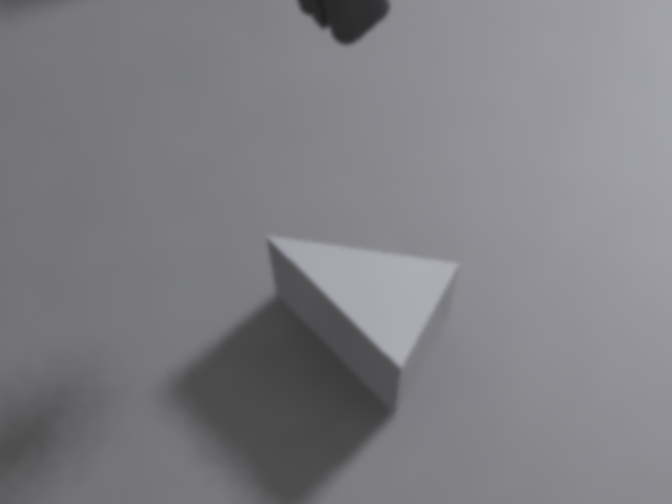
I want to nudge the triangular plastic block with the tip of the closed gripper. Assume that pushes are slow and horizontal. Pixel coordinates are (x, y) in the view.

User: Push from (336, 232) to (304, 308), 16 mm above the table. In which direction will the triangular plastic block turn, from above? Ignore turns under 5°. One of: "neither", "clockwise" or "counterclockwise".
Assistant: counterclockwise
